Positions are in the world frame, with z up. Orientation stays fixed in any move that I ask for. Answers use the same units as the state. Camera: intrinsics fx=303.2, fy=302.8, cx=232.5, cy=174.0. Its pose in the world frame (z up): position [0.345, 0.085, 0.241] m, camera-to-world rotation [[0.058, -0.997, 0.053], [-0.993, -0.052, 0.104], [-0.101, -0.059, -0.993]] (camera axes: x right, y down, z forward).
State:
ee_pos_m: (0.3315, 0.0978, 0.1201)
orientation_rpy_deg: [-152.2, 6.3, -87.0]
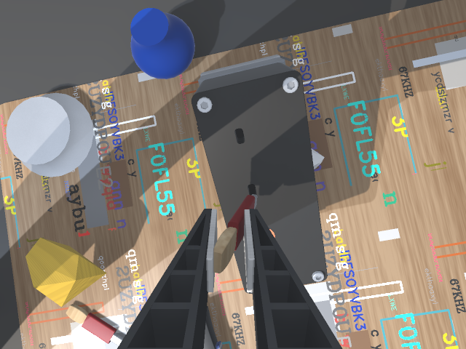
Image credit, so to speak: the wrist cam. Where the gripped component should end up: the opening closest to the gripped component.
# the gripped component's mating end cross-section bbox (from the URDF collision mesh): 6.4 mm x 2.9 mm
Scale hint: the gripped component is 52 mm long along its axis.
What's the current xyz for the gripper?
(0.3315, 0.0978, 0.1201)

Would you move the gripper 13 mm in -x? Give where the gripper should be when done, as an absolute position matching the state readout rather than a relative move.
(0.3185, 0.0978, 0.1201)

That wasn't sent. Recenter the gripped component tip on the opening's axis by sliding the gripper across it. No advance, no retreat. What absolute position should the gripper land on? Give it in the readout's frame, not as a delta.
(0.3330, 0.0983, 0.1209)
